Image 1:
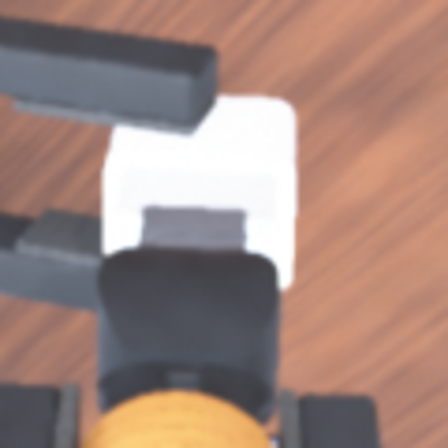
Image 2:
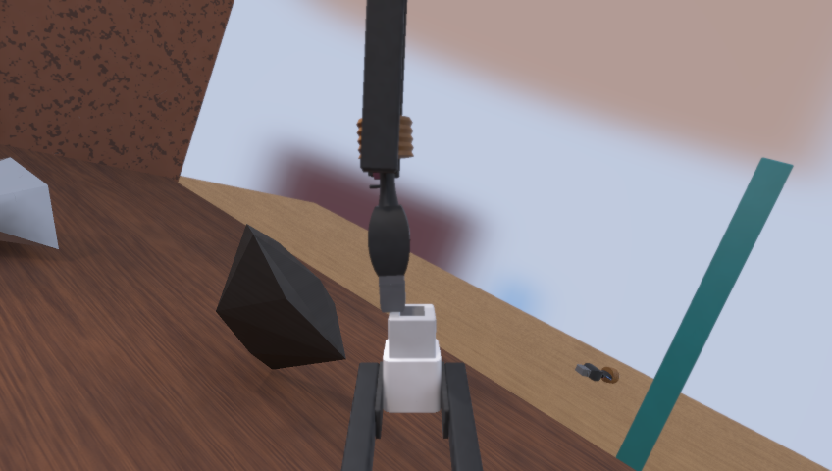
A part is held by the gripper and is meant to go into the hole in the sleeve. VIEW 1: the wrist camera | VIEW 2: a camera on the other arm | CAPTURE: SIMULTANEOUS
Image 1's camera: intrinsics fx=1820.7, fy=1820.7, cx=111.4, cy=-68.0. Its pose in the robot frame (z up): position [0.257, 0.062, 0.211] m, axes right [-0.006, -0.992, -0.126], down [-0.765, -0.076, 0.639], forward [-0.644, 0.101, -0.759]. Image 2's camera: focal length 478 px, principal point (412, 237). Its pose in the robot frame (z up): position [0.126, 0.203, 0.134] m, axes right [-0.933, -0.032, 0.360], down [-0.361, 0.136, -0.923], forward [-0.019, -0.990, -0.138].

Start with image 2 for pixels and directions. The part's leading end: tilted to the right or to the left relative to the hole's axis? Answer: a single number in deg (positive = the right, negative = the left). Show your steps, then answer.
Leading end at (393, 308)
30 mm back along its center line: (388, 204)
If it were straight, that would be at (393, 204)
The difference has a component of 4.7 px to the left
At about 3.55 px/mm, that's 4.7 / 3.55 = 1.3 mm
Its tail end leans asin(1.3 / 30) = 2° that way, so its leading end points to the right
=> +2
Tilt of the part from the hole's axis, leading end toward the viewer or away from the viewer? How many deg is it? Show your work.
If it were straight, the part would be seen about 75° from end-on
It's seen about 77° from end-on
Its tail end leans 77 - 75 = 2° away from the viewer, so its leading end points toward the viewer
=> toward, 2°
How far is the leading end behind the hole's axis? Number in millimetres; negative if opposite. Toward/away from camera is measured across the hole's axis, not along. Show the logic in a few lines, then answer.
Image 2: leading end at (393, 308), hole at (412, 310)
Image 1: leading end at (194, 233), hole at (192, 278)
Let g be the gap along the axis, d the offset away from image 2's camera, and s the offset to the right in image 2
s ≈ -5.3 mm
In image 2 it looks 0.7 mm out along the axis: 0.96 g + 0.26 d + 0.01 s = 0.7
In image 1 it looks -0.3 mm across the axis (right is positive): 1.0 d + 0.1 s = -0.3
Solving: g = 0.7 mm, d = 0.2 mm
=> +0.2
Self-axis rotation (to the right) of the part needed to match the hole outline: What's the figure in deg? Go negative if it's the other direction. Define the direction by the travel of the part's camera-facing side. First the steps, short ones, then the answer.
Across its leading end, its midline runs from (383, 308) to (403, 308)
Matched to the hole, that would run from (383, 308) to (403, 308)
So it's rolled about 0°
=> 0
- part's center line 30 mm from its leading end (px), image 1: (184, 394)
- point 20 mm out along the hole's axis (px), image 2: (412, 241)
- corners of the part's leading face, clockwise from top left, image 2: (384, 305), (404, 304), (403, 311), (382, 312)
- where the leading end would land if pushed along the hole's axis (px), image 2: (393, 310)
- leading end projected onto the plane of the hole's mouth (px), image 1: (195, 230)
